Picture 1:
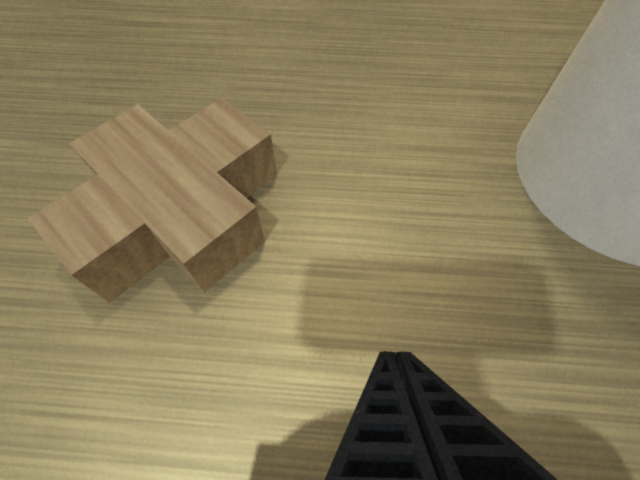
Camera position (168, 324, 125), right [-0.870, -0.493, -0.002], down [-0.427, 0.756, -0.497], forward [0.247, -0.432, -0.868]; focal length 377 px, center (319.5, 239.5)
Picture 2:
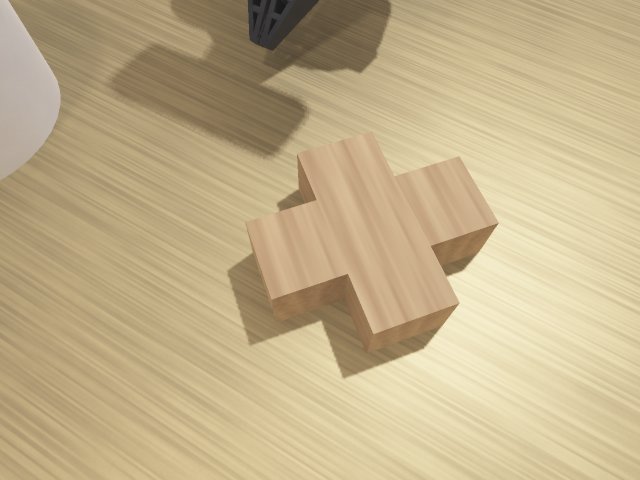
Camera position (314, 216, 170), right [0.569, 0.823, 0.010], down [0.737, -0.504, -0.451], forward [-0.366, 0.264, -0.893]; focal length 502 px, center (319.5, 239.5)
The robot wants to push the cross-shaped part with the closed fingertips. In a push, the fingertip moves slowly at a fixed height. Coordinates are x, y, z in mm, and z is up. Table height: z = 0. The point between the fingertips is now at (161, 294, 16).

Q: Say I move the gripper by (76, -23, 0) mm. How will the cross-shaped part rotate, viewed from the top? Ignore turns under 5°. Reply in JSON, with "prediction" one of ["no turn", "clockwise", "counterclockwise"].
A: {"prediction": "counterclockwise"}

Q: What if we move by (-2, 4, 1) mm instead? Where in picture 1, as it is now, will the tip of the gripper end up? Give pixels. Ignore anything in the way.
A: (395, 376)

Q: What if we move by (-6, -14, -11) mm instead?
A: (423, 340)
